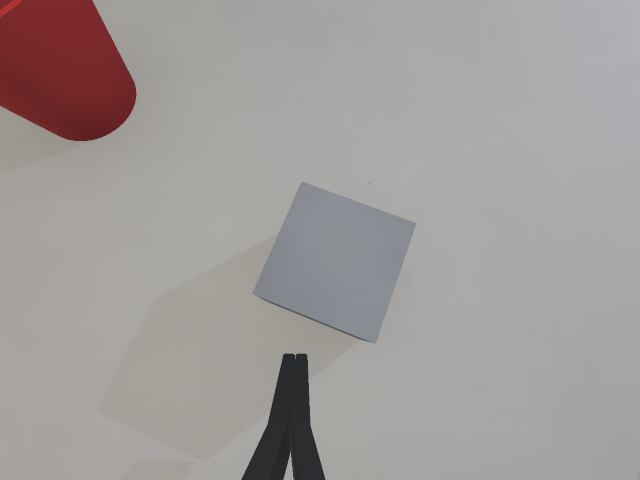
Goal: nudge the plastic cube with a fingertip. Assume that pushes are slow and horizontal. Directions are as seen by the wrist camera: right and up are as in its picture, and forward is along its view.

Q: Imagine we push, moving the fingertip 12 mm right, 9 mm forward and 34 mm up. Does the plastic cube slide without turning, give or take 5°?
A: Yes
